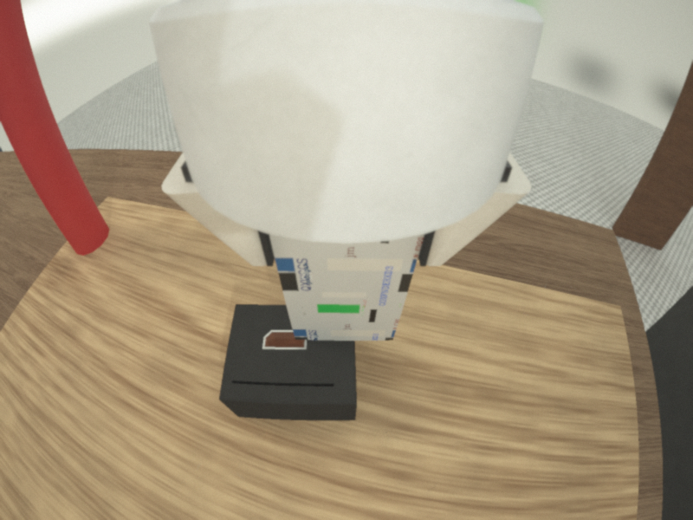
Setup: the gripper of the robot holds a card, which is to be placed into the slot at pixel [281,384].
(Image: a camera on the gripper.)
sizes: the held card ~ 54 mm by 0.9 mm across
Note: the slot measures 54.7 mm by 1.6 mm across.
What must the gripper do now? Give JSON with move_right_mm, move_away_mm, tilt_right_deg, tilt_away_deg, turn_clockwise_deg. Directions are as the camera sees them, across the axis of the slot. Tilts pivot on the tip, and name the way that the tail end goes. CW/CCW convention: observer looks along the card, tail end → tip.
{"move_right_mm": -38.0, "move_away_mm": -18.2, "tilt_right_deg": 0, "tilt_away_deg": 2, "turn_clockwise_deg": -1}

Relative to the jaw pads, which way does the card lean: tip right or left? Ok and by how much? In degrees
left, 1 degree
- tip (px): x=344, y=339
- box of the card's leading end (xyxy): [297, 338, 390, 340]
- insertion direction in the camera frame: [0.00, 0.66, 0.76]
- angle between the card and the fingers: 2 degrees
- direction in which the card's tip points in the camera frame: [-0.02, 0.63, 0.78]
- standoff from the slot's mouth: 0.6 mm
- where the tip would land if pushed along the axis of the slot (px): x=344, y=340
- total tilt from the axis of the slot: 2 degrees
